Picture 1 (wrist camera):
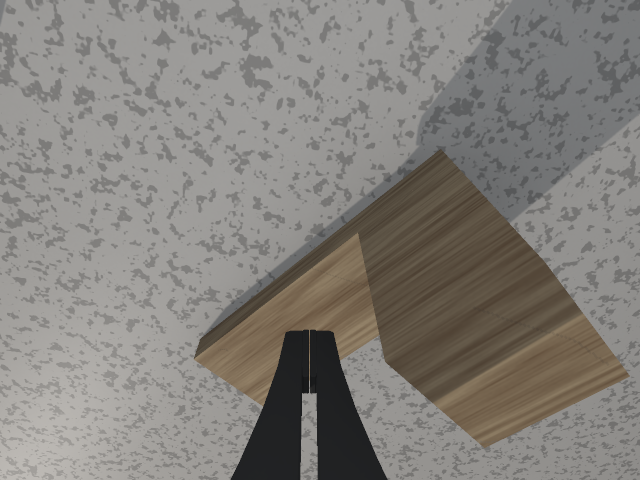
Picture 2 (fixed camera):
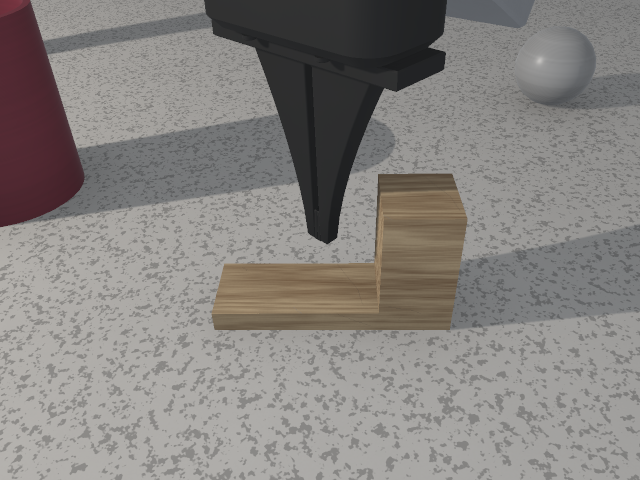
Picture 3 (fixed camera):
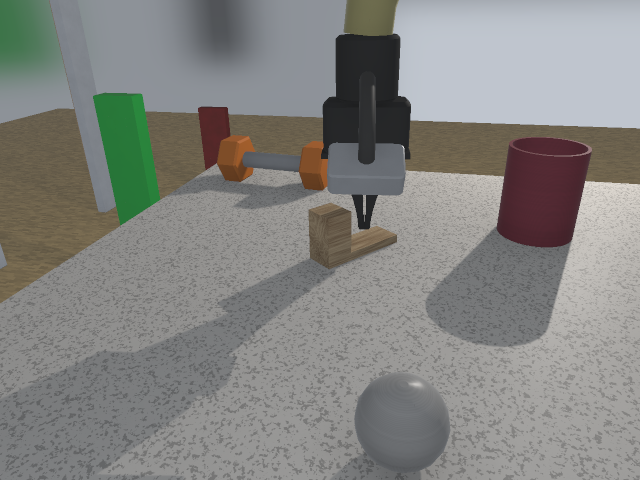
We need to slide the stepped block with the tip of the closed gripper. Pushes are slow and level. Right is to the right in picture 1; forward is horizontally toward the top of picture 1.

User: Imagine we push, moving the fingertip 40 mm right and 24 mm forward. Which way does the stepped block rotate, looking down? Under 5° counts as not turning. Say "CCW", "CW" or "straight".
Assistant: CW
